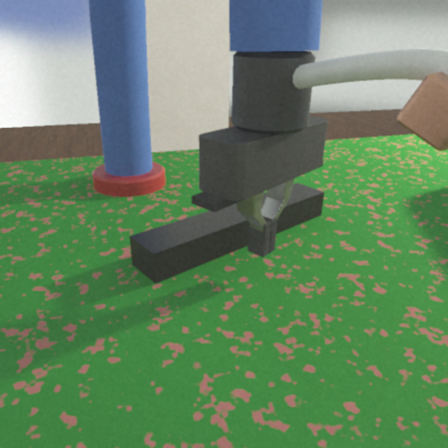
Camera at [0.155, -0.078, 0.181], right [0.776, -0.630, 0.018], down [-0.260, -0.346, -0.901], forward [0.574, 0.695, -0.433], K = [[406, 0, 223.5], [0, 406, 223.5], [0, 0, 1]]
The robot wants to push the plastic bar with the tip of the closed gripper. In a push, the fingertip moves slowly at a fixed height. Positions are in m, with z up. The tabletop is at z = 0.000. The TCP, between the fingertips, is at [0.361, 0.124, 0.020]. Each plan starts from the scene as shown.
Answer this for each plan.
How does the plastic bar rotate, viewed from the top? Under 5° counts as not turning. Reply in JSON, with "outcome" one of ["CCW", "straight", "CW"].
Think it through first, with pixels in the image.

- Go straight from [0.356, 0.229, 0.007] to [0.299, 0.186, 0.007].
Center of mass: [239, 224]
Path: [183, 222] to [155, 257]
Looking along the push, its line passes 0.057 m right of the center of mass.
Pushing on the right turns it counterclockwise.
Answer: {"outcome": "CCW"}

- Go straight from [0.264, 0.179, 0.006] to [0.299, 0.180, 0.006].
Center of mass: [239, 224]
Path: [121, 276] to [159, 261]
The line of the push goes through the center of mass.
That leaves almost no lever to turn it.
Answer: {"outcome": "straight"}

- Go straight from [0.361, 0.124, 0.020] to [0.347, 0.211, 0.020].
Center of mass: [239, 224]
Path: [261, 250] to [186, 218]
Looking along the push, its line passes 0.036 m left of the center of mass.
Pushing on the left turns it clockwise.
Answer: {"outcome": "CW"}

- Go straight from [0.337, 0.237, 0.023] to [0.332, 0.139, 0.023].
Center of mass: [239, 224]
Path: [162, 210] to [221, 251]
Looking along the push, its line passes 0.054 m right of the center of mass.
Pushing on the right turns it counterclockwise.
Answer: {"outcome": "CCW"}

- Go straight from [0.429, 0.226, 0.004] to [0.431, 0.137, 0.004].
Center of mass: [239, 224]
Path: [240, 208] to [304, 238]
Looking along the push, its line passes 0.042 m left of the center of mass.
Pushing on the left turns it clockwise.
Answer: {"outcome": "CW"}

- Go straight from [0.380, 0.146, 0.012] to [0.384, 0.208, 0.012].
Center of mass: [239, 224]
Path: [258, 242] to [218, 217]
Looking along the push, its line passes 0.006 m left of the center of mass.
Pushing on the left turns it clockwise.
Answer: {"outcome": "CW"}

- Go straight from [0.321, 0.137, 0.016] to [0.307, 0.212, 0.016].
Center of mass: [239, 224]
Path: [212, 264] to [148, 234]
Looking along the push, its line passes 0.075 m left of the center of mass.
Pushing on the left turns it clockwise.
Answer: {"outcome": "CW"}
